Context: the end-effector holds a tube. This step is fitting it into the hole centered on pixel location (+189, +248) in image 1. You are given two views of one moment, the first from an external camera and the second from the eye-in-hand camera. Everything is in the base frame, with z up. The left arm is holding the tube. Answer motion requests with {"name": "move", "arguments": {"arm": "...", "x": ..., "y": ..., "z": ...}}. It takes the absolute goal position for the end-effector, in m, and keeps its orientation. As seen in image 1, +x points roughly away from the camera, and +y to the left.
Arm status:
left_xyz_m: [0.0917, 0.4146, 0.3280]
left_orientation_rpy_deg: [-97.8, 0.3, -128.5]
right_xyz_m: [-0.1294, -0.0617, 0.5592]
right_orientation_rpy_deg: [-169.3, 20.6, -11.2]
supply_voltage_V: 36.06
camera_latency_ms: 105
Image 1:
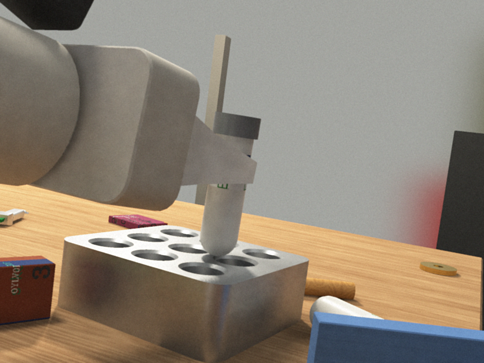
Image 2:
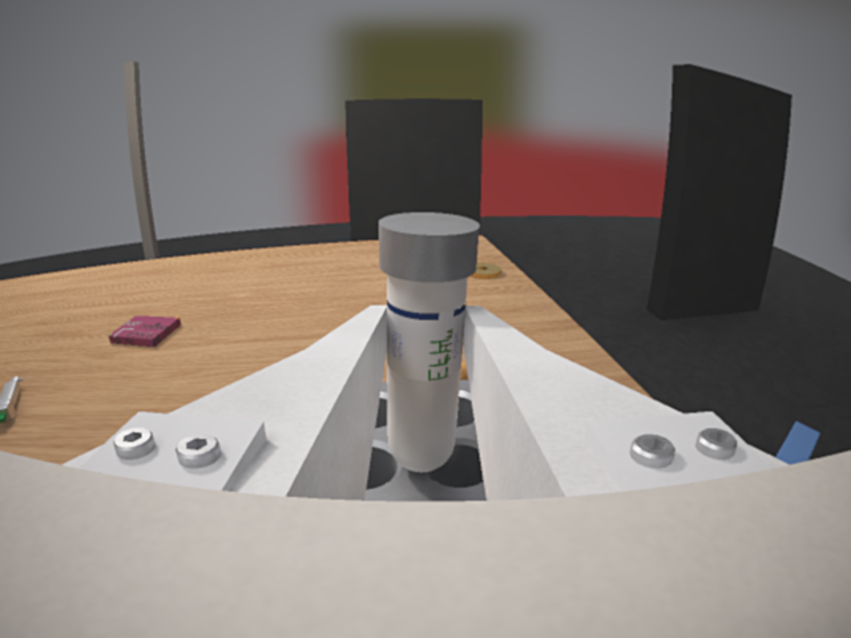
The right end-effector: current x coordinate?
-0.1294
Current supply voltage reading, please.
36.06 V
